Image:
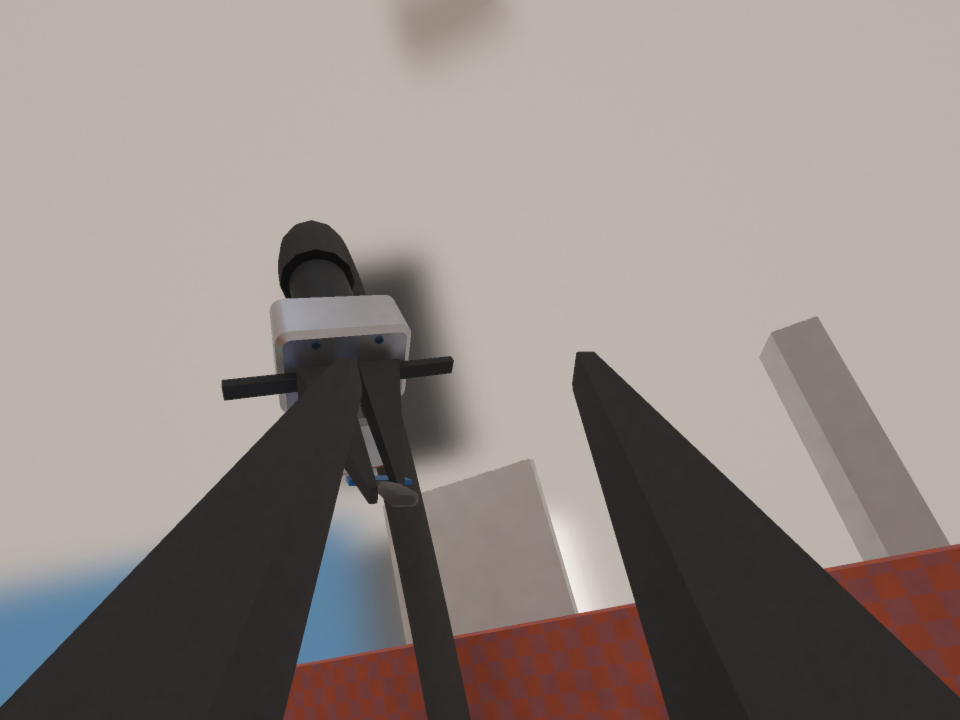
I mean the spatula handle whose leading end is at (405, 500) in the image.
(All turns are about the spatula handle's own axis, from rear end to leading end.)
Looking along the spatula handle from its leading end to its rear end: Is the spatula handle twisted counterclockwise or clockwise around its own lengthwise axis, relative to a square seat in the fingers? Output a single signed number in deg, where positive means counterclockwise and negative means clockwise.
-11
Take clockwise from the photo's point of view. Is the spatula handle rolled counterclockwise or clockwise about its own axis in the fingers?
Clockwise
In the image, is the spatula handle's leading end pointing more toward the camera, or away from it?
Toward
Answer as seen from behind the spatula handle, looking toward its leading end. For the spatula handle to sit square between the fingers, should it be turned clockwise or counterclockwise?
Clockwise
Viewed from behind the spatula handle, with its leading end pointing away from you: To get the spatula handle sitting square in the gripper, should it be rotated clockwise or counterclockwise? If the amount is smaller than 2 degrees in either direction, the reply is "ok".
Clockwise
